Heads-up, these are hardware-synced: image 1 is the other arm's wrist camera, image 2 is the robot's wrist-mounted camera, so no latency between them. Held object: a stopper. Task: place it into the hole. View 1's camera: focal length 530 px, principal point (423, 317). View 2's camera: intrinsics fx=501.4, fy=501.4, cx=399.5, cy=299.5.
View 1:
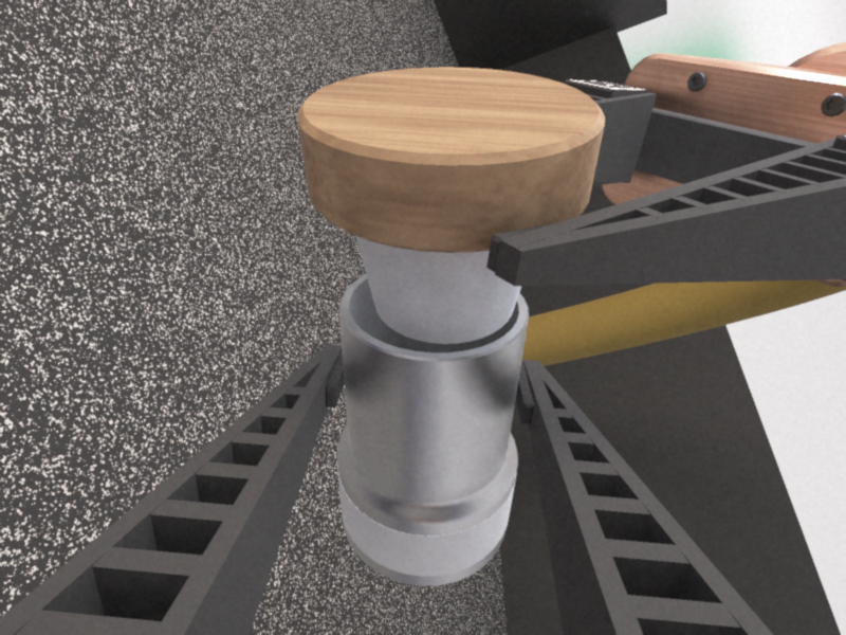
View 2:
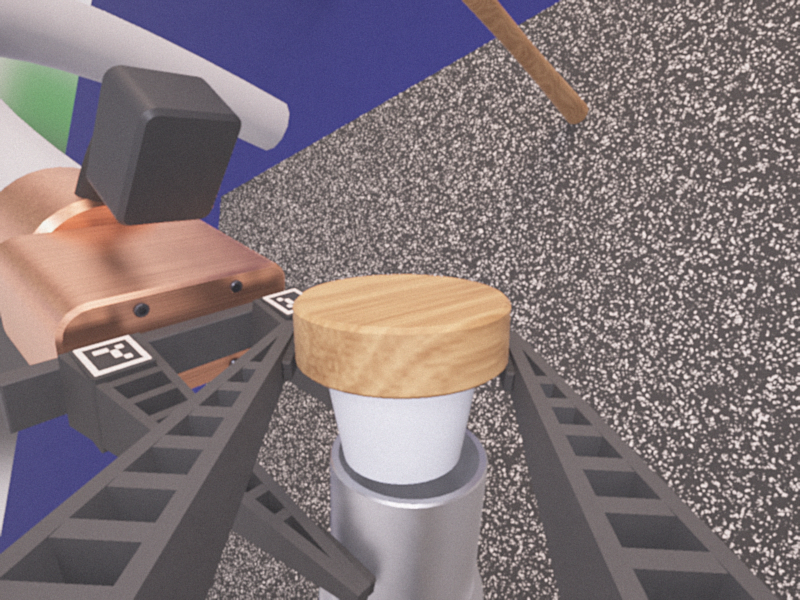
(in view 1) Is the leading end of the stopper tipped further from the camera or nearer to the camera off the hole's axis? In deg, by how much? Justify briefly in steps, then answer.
If it were straight, the stopper would be seen about 59° from end-on
It's seen about 55° from end-on
Its back end leans 59 - 55 = 4° nearer to the camera, so its leading end points further from the camera
Answer: 4° further

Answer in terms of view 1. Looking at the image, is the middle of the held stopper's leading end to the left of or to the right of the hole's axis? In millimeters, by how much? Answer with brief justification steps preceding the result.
Leading end at (444, 298), hole at (434, 302)
Gap along the axis ≈ 1.2 mm
Pushed straight in, it lands at (443, 304)
Its miss has a component of 9.8 px to the right
Scale that way ≈ 5.1 px/mm
Offset = 9.8 / 5.1 = 1.9 mm
Answer: 1.9 mm right

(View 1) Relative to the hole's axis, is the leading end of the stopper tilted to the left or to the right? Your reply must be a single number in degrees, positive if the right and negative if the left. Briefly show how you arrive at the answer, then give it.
Leading end at (444, 298)
30 mm back along its center line: (448, 145)
If it were straight, that would be at (453, 141)
The difference has a component of 4.4 px to the left
At about 6.18 px/mm, that's 4.4 / 6.18 = 0.7 mm
Its back end leans asin(0.7 / 30) = 1° that way, so its leading end points to the right
Answer: 1
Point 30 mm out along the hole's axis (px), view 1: (441, 147)
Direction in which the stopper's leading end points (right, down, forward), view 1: [0.00, 0.79, 0.61]
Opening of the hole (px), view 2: (409, 450)
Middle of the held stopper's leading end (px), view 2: (402, 448)
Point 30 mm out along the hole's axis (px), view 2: (415, 333)
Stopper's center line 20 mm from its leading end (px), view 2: (402, 368)
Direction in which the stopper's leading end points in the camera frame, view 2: [0.00, 0.97, 0.26]
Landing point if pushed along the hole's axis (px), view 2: (402, 453)

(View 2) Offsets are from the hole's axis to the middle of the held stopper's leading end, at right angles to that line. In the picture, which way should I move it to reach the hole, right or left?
right

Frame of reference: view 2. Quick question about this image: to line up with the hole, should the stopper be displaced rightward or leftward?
It should be displaced rightward.
